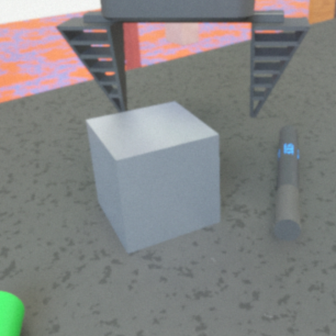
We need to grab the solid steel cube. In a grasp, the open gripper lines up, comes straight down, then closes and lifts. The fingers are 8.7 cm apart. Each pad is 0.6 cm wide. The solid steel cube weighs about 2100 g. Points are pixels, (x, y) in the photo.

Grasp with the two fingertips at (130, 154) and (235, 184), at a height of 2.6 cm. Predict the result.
It slips out of the fingers as they lift.
